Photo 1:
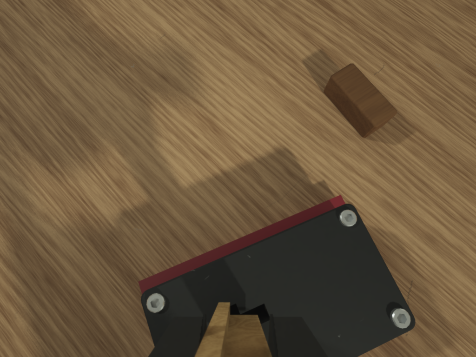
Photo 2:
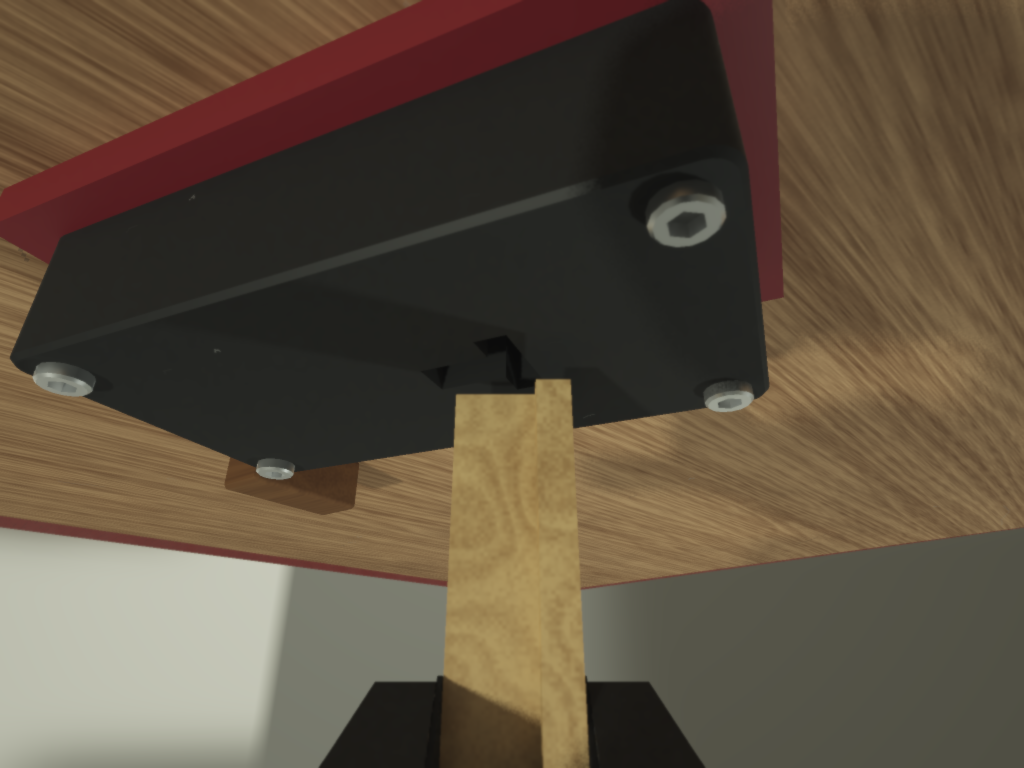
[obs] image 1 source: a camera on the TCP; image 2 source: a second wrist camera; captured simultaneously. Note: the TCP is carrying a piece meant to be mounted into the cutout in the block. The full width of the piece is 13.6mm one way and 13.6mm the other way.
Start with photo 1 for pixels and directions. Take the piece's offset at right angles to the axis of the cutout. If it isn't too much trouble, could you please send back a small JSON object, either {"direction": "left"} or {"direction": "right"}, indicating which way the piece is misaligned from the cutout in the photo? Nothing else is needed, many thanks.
{"direction": "left"}
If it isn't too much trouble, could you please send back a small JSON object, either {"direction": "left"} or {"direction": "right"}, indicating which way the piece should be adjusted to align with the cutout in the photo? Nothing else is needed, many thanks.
{"direction": "right"}
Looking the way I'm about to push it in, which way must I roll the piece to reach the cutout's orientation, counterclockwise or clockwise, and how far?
Counterclockwise, 23°.
